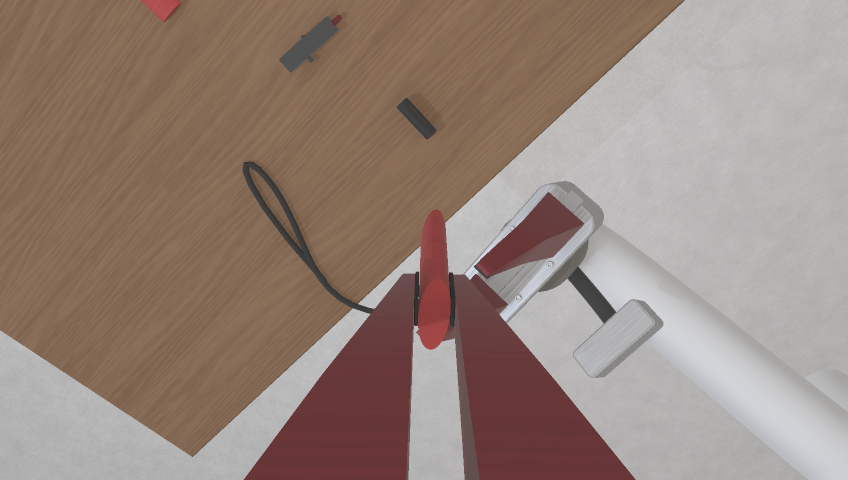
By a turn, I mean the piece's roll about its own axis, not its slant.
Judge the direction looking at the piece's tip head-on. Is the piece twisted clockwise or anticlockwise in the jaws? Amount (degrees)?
Anticlockwise, 4°
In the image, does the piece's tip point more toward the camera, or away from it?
Away
